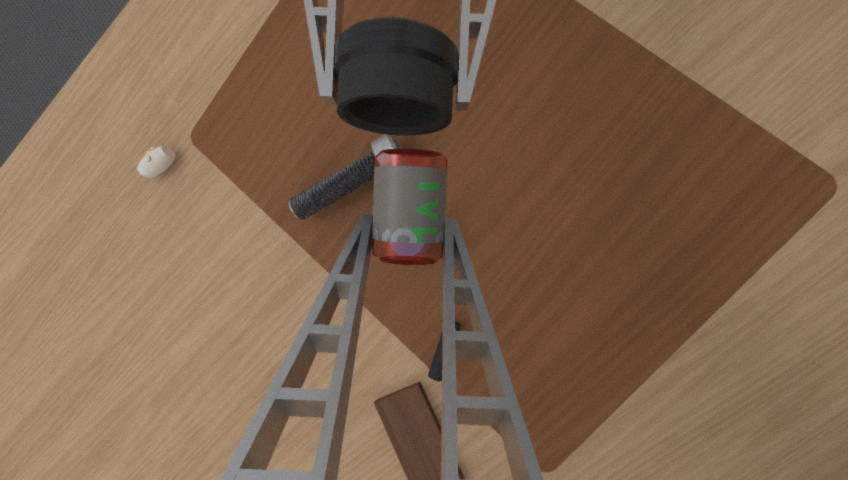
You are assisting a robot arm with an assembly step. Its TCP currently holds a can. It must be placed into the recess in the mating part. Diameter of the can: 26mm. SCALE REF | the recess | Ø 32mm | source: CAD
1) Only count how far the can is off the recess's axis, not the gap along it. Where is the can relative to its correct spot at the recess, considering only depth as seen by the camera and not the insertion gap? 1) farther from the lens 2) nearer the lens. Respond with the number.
1
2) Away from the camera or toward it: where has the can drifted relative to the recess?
Away from it
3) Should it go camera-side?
Yes.
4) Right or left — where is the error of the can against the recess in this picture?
Right
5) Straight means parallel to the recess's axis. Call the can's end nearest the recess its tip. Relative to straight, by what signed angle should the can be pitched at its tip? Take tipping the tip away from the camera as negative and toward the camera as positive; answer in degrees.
-8°
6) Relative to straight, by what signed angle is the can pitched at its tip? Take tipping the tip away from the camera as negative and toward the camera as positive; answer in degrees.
+8°
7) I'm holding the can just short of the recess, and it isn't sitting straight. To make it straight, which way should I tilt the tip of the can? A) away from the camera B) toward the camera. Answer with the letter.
A
